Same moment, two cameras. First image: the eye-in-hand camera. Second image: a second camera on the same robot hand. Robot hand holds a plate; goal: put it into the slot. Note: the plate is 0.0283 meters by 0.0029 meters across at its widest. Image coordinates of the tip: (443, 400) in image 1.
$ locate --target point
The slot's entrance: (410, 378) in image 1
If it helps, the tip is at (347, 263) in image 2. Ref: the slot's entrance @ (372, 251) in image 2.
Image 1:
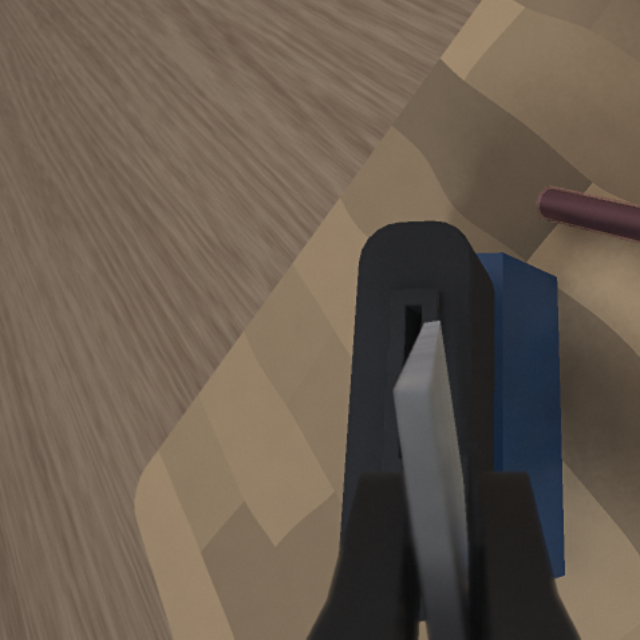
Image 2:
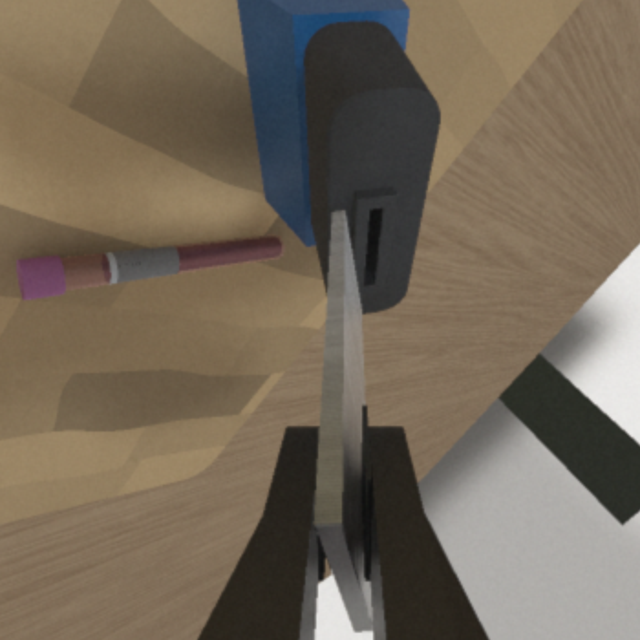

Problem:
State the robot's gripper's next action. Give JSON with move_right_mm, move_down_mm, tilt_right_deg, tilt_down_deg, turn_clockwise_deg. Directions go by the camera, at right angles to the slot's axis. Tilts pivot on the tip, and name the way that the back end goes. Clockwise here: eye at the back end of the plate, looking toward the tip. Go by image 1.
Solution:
{"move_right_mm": -7.9, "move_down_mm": -4.6, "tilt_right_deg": -11, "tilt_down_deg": -14, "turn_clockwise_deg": 8}

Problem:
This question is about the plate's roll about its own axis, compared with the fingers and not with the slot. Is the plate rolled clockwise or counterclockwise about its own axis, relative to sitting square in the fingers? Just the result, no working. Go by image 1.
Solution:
counterclockwise
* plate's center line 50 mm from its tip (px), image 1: (440, 499)
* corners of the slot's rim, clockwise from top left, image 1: (406, 305), (421, 304), (416, 458), (399, 457)
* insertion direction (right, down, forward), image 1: [0.20, 0.30, 0.93]
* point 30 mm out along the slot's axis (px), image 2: (405, 352)
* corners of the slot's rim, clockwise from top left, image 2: (370, 210), (383, 208), (375, 285), (363, 287)
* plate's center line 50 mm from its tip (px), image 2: (348, 457)
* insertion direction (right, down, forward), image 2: [-0.20, -0.73, 0.66]
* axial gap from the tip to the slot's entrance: 6.7 mm
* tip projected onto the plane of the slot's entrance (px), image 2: (342, 243)
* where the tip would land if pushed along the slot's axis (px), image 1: (451, 402)
